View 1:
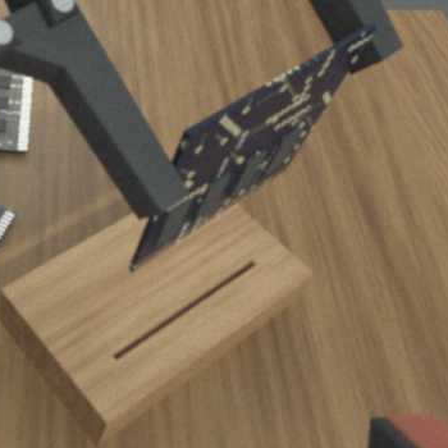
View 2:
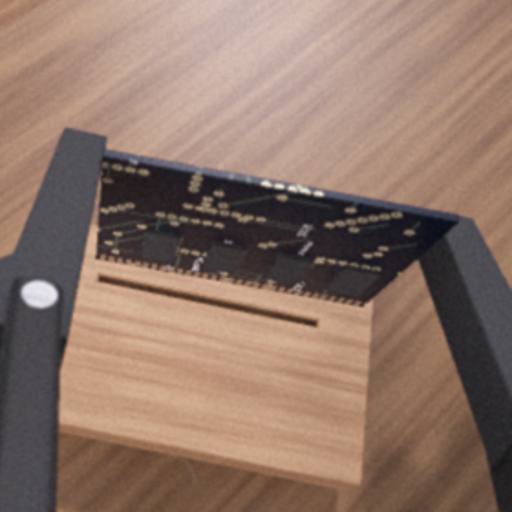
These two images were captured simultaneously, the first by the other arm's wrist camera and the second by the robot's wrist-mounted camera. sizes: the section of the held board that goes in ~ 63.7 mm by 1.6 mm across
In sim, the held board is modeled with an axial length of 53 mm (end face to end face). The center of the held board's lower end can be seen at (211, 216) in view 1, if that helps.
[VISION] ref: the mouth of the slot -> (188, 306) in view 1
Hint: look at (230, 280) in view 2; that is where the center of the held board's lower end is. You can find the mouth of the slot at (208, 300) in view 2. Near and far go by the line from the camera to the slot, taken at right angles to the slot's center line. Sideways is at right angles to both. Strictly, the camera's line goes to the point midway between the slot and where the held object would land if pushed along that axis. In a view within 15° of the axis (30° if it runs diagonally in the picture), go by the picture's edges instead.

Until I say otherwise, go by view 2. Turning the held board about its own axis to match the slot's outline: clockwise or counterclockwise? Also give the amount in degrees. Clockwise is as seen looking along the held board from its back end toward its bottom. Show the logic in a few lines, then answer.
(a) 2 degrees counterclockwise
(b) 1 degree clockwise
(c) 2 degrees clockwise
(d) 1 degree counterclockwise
Across its bottom, its midline runs from (100, 257) to (358, 303)
Matched to the slot, that would run from (101, 253) to (357, 307)
So it's rolled about 2° counterclockwise
Answer: c

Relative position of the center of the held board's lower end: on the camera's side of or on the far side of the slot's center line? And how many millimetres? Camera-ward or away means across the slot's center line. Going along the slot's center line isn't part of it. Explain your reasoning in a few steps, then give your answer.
View 2: bottom at (230, 280), slot at (208, 300)
View 1: bottom at (211, 216), slot at (188, 306)
Let g be the gap along the axis, d the offset away from view 2's camera, and s the offset to the right in view 2
s ≈ 2.1 mm
In view 2 it looks 6.5 mm out along the axis: 0.29 g + 0.96 d - 0.02 s = 6.5
In view 1 it looks 25.6 mm out along the axis: 0.56 g - 0.58 d - 0.59 s = 25.6
Solving: g = 41.9 mm, d = -5.8 mm
Answer: Camera's side, 5.8 mm

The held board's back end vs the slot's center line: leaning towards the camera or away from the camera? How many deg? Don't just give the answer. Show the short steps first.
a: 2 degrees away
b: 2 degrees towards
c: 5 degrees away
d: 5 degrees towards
Bottom at (230, 280)
50 mm back along its center line: (278, 192)
If it were straight, that would be at (277, 203)
The difference has a component of 9.5 px away from the camera
At about 5.07 px/mm, that's 9.5 / 5.07 = 1.9 mm
Its back end leans asin(1.9 / 50) = 2° that way, so its bottom points towards the camera
Answer: a
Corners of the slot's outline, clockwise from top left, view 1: (114, 352), (250, 260), (255, 264), (118, 357)
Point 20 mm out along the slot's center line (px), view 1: (205, 273)
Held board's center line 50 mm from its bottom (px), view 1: (283, 84)
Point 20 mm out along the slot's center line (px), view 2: (219, 281)
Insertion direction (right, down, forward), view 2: [-0.11, 0.45, 0.89]
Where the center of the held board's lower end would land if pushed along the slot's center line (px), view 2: (205, 321)
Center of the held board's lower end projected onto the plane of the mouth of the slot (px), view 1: (176, 293)
